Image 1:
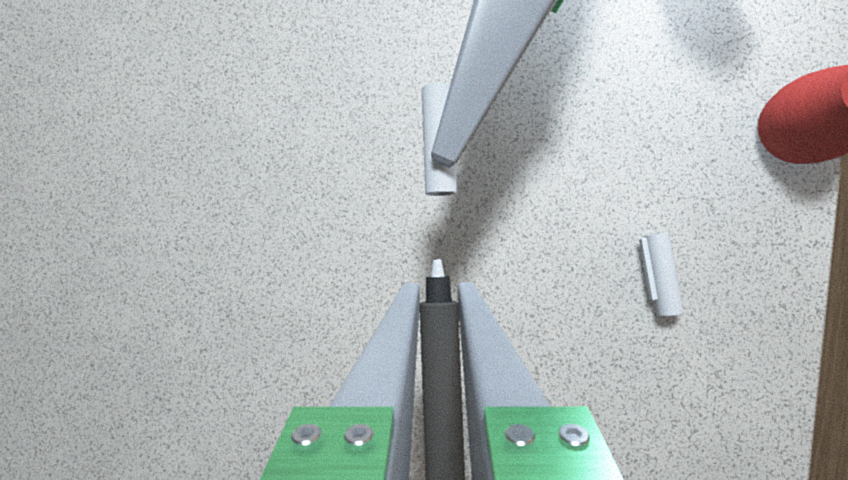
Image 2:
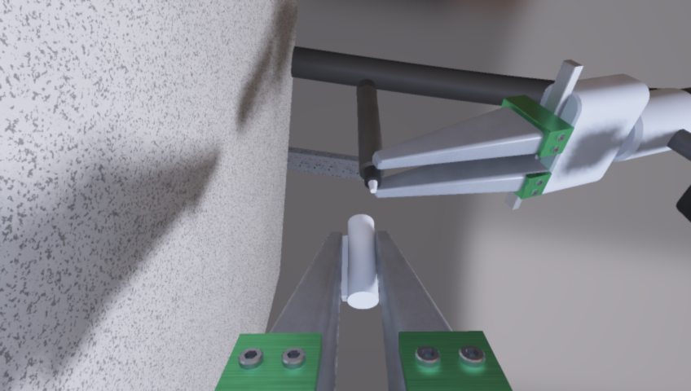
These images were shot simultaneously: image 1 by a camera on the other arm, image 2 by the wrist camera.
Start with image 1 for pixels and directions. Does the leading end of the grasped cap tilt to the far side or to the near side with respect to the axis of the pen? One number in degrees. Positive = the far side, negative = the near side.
0.0

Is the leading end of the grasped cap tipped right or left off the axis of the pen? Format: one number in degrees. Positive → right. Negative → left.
0.0

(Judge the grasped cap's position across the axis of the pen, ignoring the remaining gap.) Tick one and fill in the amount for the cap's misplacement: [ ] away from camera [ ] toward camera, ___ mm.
Away from camera, 7 mm

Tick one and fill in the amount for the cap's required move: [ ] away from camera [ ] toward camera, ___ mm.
Toward camera, 7 mm
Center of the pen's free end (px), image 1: (437,259)
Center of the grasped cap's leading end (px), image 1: (440,193)
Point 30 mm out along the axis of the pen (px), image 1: (434,180)
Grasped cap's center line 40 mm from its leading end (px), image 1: (437,94)
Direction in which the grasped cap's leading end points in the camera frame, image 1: [0.04, 1.00, -0.04]
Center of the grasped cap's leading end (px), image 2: (360,222)
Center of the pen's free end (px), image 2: (373,191)
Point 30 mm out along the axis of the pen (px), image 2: (376,233)
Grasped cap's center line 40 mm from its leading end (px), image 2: (362,295)
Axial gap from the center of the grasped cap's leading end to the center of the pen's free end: 26 mm
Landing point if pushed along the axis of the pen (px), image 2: (359,187)
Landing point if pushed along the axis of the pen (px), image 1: (443,259)
